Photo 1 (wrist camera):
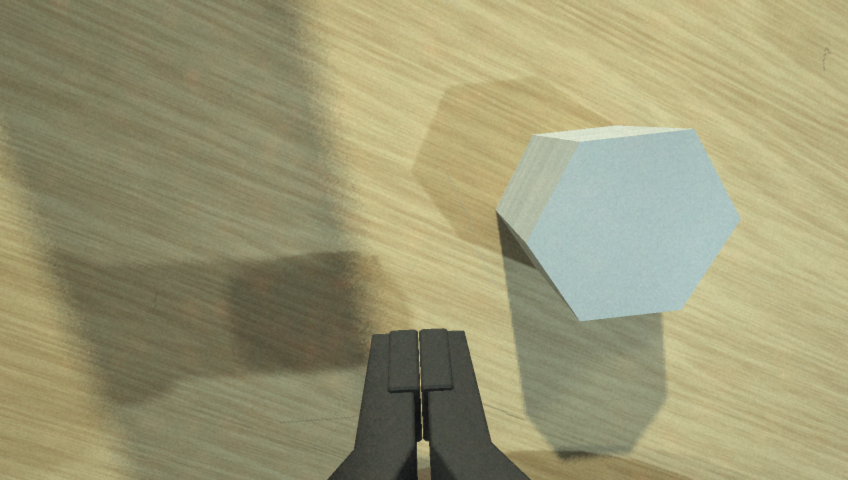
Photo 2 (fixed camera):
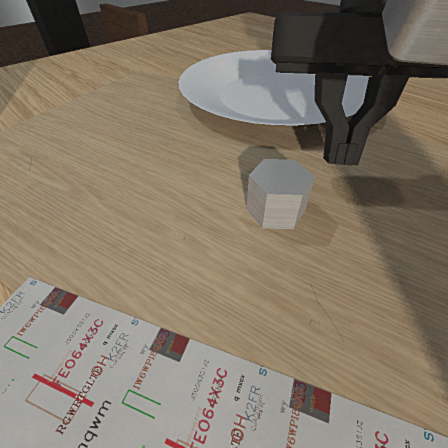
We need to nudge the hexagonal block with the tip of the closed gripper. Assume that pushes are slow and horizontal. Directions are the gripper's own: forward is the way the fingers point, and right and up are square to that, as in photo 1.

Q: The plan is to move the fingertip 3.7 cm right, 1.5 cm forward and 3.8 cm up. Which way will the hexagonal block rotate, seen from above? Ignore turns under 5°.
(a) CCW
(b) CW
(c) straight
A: b
